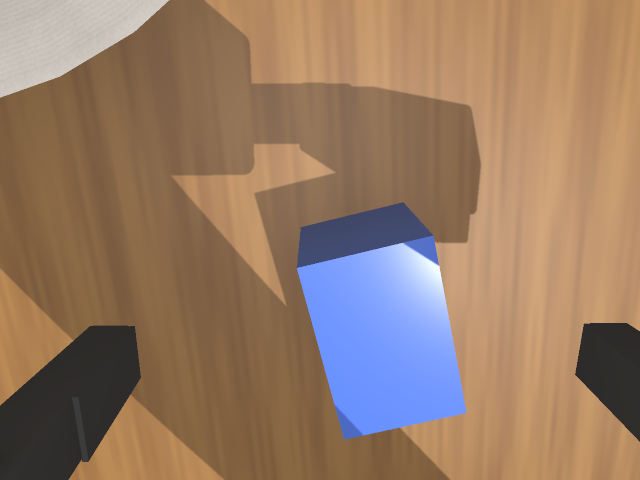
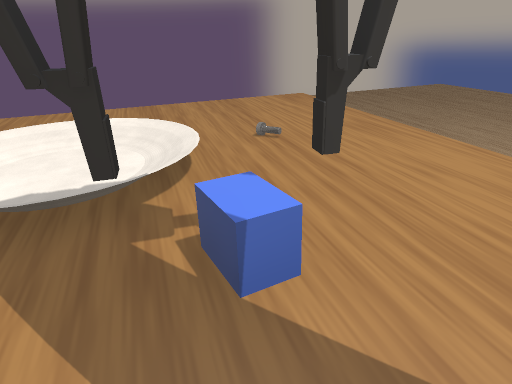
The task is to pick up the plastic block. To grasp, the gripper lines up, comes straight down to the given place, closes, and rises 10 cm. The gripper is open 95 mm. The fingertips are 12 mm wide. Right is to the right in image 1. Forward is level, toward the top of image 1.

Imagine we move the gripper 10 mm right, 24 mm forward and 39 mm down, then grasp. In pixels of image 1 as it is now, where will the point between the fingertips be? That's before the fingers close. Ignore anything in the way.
(384, 203)

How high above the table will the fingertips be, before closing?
14 mm

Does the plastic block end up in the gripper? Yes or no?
No

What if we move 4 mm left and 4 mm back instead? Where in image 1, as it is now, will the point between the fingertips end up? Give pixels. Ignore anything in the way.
(341, 368)

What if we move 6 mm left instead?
(333, 350)
